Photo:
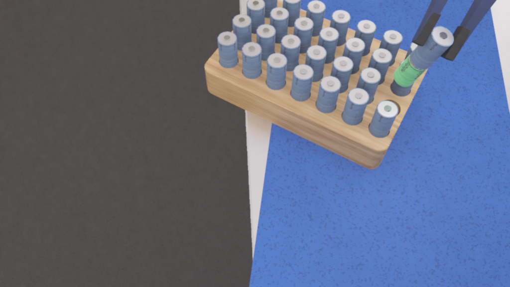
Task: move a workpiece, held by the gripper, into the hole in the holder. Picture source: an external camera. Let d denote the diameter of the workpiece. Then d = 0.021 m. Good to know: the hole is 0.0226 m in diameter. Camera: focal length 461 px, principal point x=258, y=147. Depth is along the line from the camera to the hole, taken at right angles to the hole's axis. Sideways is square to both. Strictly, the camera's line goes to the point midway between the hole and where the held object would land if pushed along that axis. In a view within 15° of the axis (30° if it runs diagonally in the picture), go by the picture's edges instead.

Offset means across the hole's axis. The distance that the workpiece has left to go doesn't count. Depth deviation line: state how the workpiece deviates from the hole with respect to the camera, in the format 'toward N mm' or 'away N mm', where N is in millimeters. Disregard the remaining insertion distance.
away 5 mm
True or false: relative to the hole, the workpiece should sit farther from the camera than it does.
False
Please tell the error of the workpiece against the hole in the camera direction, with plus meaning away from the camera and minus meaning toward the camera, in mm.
+5 mm
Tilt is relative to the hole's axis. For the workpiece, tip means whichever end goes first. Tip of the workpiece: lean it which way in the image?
Right
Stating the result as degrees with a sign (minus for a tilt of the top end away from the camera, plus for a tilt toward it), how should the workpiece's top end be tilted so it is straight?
-2°
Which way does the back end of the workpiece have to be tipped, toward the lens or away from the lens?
Away from the lens
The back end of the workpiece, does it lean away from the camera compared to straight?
No
